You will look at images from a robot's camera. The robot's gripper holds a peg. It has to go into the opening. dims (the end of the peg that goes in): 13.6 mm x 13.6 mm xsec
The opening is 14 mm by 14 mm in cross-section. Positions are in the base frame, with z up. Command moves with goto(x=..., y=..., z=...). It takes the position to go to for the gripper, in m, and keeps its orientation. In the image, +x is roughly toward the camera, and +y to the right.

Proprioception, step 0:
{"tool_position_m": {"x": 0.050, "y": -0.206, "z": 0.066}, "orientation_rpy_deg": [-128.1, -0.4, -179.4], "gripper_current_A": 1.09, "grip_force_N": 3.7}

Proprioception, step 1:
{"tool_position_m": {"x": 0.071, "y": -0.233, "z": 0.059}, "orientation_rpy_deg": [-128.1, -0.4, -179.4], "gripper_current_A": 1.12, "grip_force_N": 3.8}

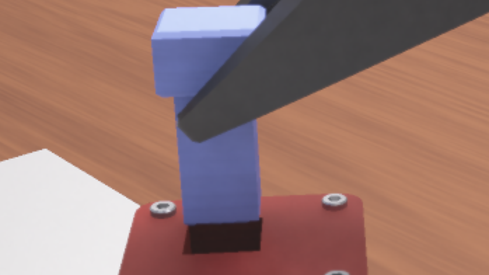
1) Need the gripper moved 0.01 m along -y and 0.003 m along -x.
goto(x=0.068, y=-0.243, z=0.059)
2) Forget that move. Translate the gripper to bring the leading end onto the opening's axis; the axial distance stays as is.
goto(x=0.074, y=-0.233, z=0.059)
